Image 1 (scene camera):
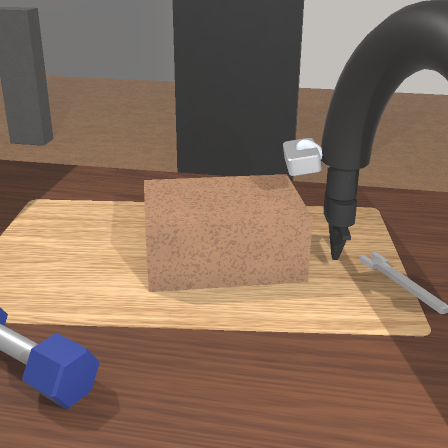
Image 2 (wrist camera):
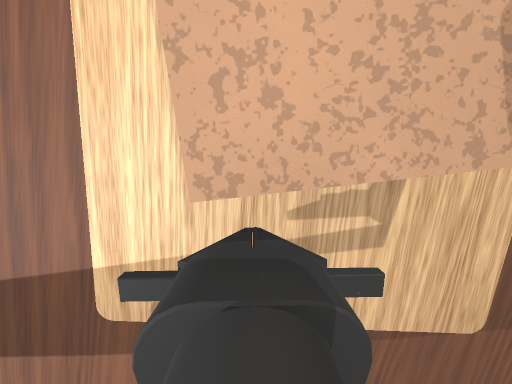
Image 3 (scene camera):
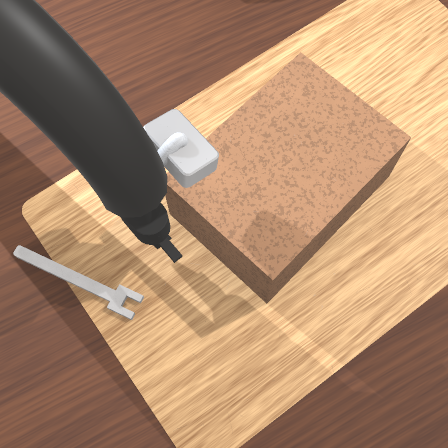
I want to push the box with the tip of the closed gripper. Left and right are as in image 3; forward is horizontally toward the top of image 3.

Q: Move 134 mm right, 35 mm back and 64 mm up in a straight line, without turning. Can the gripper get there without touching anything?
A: No
